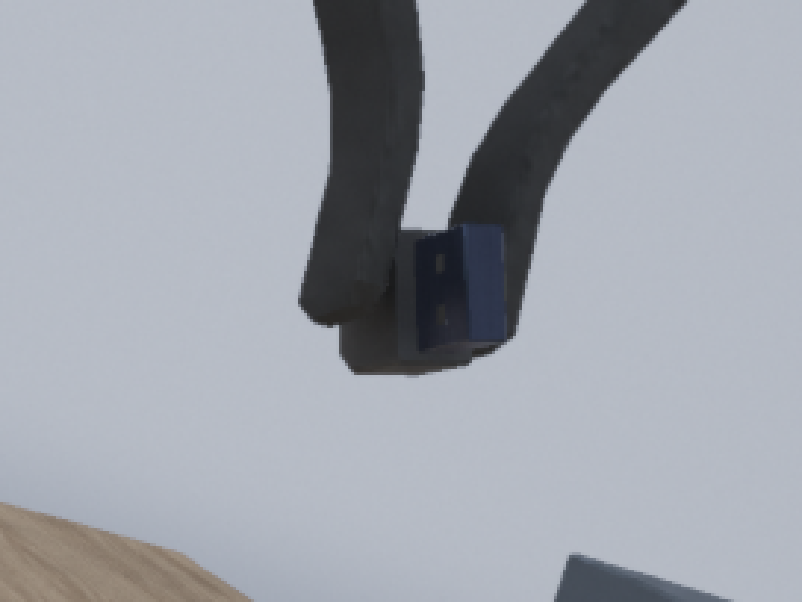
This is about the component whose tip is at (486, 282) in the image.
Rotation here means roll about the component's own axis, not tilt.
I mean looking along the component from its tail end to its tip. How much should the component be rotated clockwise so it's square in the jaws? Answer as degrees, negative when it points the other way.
-16
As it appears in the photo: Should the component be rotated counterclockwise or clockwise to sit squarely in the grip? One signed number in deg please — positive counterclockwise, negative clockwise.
-16
